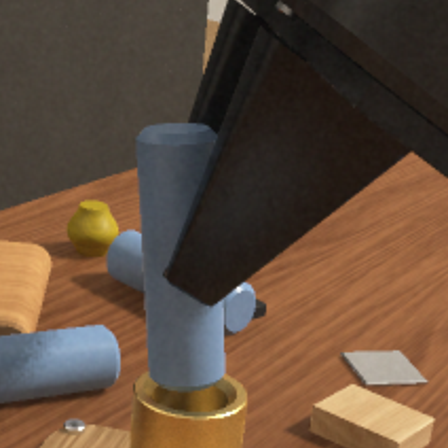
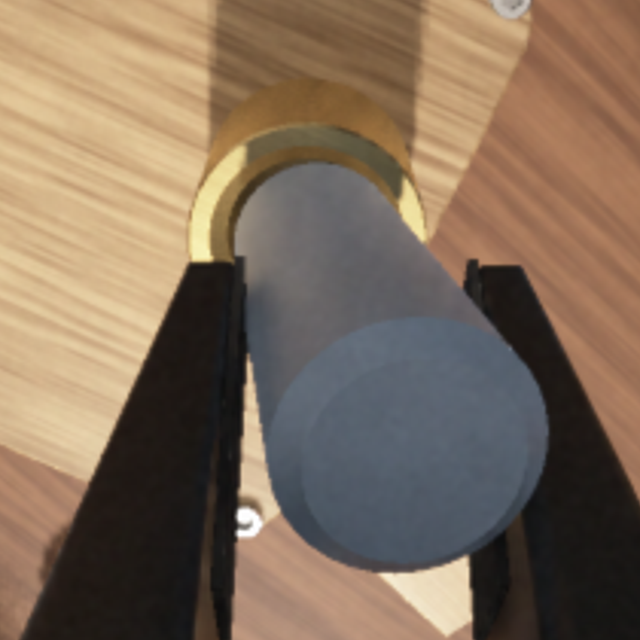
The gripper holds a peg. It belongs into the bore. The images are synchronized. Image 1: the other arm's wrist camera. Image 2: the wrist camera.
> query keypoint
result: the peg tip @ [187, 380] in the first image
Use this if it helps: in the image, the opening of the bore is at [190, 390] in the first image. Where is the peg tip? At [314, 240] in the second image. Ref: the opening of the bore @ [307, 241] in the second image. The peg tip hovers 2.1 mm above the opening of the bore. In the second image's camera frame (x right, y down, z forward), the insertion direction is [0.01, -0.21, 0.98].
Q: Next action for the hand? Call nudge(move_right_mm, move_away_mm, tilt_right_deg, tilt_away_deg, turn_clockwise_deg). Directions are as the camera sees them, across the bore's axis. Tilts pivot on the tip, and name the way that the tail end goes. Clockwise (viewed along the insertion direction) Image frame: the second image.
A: nudge(-0.9, 0.9, -6, 6, 0)
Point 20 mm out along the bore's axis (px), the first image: [197, 314]
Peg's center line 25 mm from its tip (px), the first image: [183, 280]
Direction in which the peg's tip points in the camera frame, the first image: [0.00, 0.90, 0.44]
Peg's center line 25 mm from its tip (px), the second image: [344, 304]
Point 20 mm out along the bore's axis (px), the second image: [305, 309]
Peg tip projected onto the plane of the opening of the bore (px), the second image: [314, 233]
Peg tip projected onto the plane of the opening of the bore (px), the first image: [186, 388]

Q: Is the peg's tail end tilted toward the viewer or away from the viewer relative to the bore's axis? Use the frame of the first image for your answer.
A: Away

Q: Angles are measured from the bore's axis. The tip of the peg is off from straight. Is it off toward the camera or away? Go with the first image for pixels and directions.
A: toward
